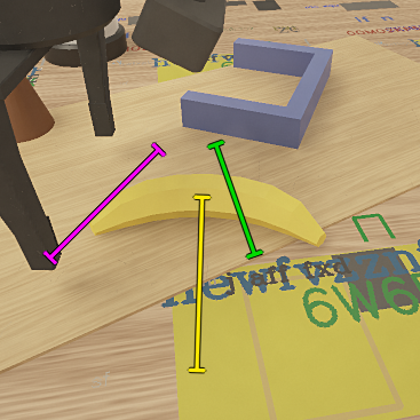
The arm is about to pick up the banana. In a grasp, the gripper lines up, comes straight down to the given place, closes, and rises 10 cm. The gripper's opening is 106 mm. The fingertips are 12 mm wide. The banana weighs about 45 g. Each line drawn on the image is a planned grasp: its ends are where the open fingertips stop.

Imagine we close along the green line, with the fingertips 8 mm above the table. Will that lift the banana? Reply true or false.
true
